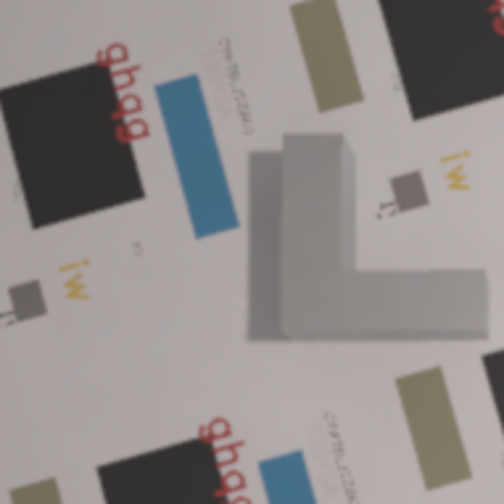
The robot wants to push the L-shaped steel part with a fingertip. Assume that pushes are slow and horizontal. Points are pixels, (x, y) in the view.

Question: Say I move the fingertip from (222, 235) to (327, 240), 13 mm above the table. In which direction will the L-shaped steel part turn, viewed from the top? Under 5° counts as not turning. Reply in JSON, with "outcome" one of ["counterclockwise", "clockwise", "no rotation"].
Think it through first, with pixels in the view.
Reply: In the view, it goes mostly right.
The center of mass is at (360, 267).
The push's line passes above the center of mass.
Pushing right, above the center of mass, turns it clockwise.
Answer: {"outcome": "clockwise"}
